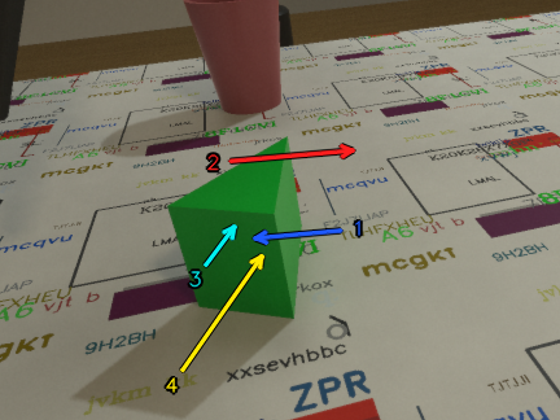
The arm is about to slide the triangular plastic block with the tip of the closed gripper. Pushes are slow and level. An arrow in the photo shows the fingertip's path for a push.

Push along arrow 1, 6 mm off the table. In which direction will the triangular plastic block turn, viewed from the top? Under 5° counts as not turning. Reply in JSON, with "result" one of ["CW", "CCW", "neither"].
{"result": "CCW"}
